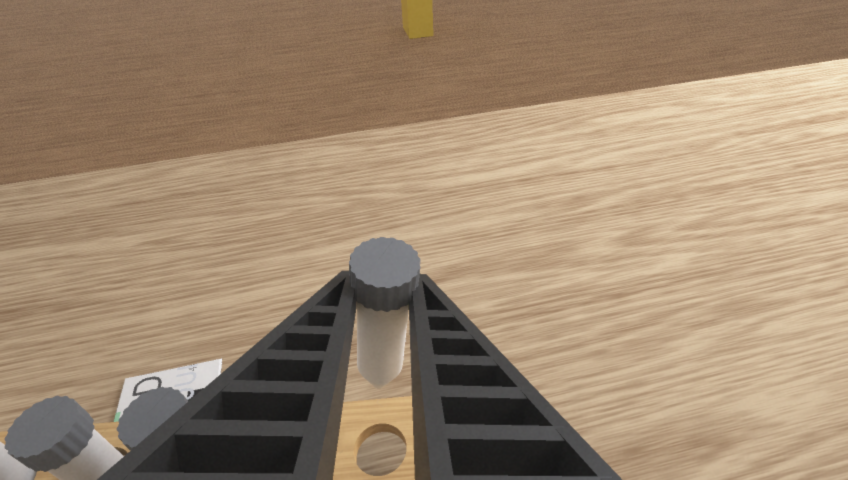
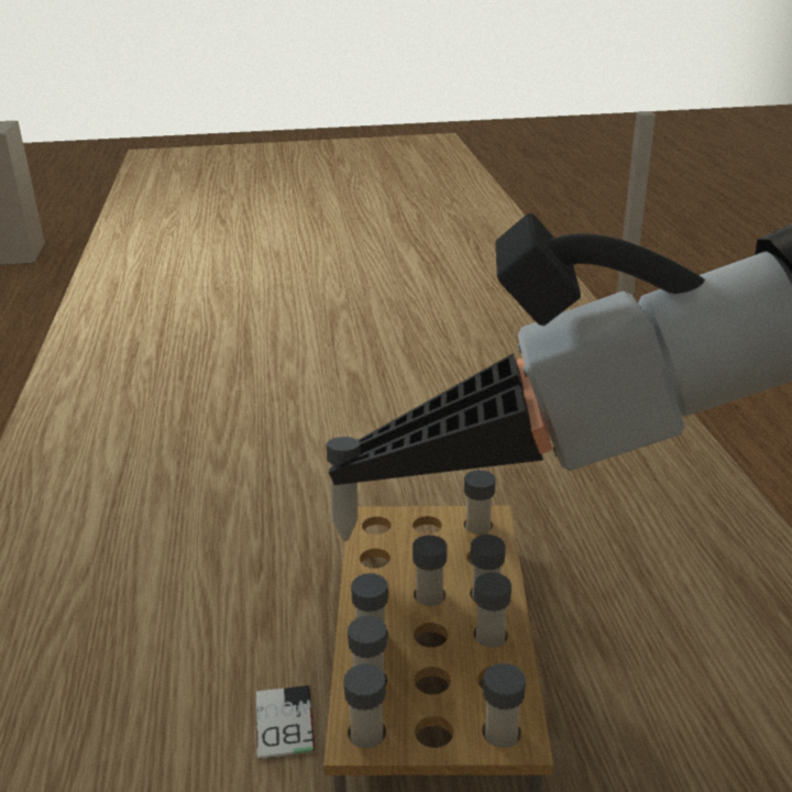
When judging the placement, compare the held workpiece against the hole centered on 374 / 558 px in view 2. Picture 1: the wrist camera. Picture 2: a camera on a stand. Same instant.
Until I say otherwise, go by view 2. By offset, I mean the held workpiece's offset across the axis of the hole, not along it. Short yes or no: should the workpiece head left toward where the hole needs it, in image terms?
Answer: No
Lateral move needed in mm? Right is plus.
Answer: 15 mm
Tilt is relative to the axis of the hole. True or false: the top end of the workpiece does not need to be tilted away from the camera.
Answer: True
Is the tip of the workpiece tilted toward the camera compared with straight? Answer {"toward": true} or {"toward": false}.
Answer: {"toward": true}
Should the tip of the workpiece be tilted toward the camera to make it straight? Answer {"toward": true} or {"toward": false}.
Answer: {"toward": false}
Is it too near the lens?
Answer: No
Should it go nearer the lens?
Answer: Yes
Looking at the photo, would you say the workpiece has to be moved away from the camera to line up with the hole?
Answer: No
